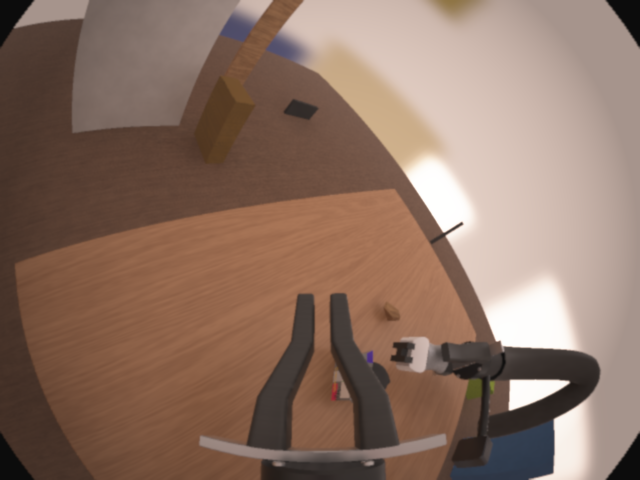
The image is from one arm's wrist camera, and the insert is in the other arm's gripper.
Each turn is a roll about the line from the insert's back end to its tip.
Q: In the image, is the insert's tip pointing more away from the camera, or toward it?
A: Toward

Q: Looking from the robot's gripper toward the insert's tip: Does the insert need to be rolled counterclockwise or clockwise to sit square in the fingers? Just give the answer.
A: Clockwise

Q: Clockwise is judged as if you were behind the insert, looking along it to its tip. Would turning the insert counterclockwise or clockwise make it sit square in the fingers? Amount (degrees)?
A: 18 deg clockwise

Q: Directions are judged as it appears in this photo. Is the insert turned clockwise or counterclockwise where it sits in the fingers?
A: Clockwise

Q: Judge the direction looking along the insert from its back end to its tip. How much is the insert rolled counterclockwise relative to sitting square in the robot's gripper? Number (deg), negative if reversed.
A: 18
